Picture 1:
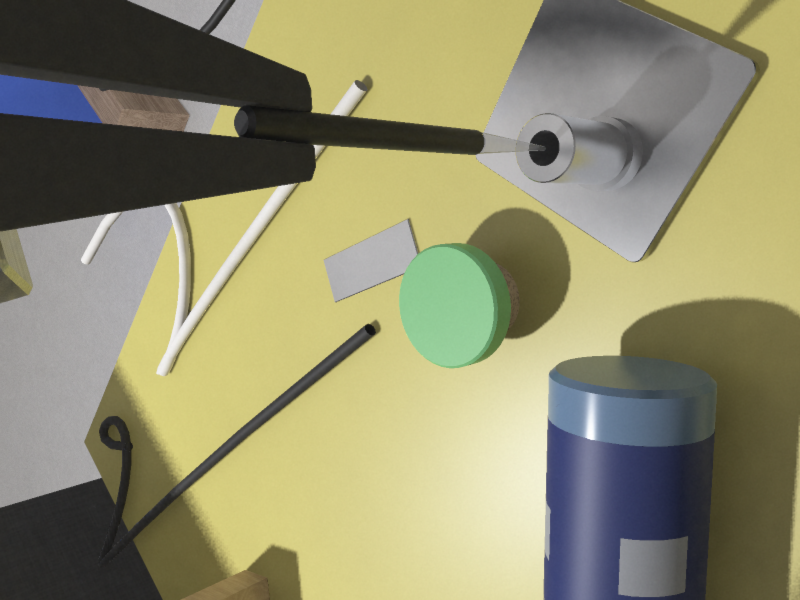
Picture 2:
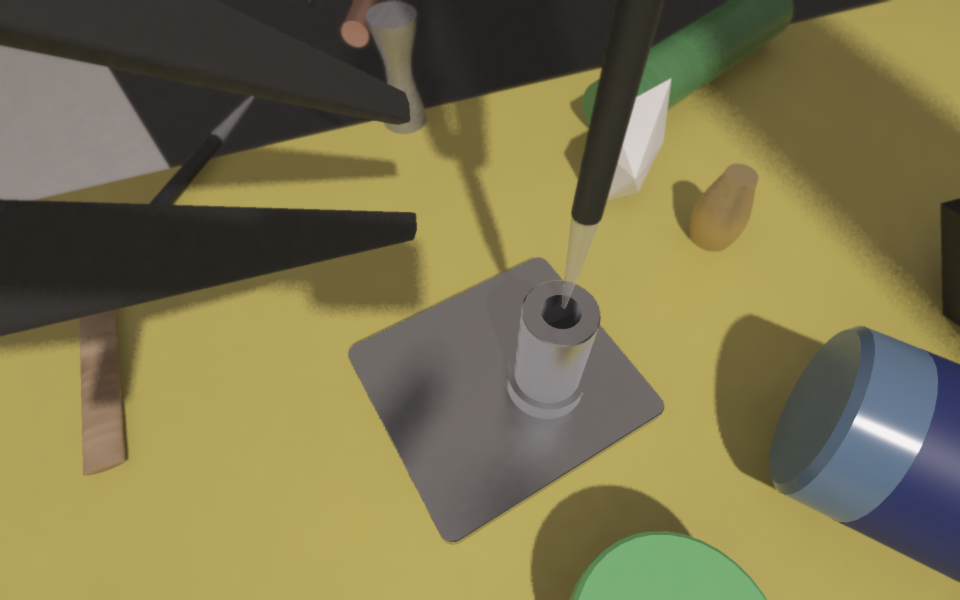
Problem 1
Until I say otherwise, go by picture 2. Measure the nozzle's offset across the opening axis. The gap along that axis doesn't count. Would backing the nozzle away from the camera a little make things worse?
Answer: Yes
